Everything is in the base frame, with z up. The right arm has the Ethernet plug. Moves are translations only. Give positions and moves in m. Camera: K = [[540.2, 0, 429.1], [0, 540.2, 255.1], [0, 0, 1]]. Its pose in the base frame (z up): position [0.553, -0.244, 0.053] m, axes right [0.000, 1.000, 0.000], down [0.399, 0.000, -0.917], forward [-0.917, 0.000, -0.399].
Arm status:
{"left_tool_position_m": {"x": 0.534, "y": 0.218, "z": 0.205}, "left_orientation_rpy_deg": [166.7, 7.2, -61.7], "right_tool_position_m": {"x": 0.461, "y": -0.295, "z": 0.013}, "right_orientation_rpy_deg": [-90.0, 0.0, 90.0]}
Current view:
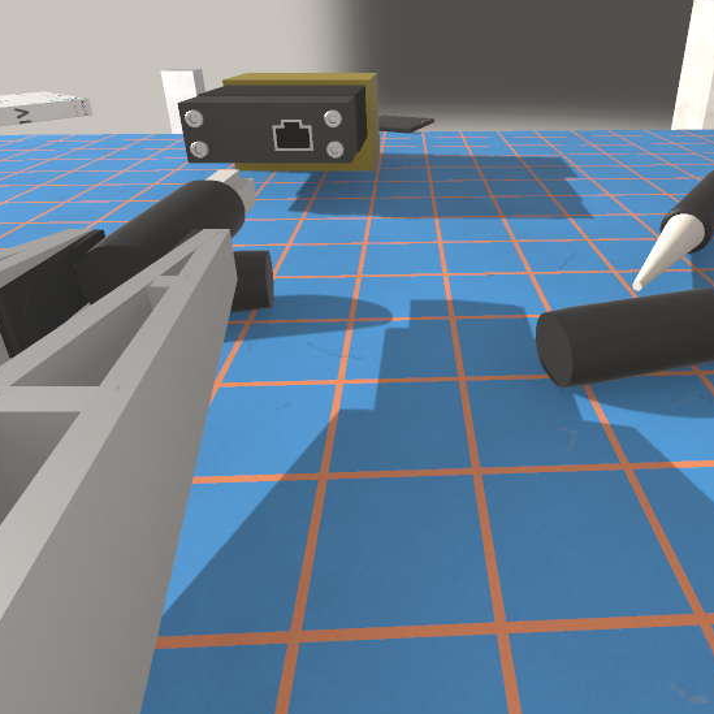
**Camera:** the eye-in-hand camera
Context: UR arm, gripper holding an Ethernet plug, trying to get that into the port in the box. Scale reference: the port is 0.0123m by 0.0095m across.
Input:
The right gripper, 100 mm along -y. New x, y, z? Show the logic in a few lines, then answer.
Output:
Now at {"x": 0.461, "y": -0.295, "z": 0.013}
Move by {"x": 0.000, "y": -0.100, "z": 0.000}
x: 0.461 + 0.000 = 0.461
y: -0.295 - 0.100 = -0.395
z: 0.013 + 0.000 = 0.013
Answer: {"x": 0.461, "y": -0.395, "z": 0.013}
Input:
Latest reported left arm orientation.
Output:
[166.7, 7.2, -61.7]
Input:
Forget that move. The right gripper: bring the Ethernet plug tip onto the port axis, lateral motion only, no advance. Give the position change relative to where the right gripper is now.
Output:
{"x": 0.000, "y": 0.000, "z": 0.000}
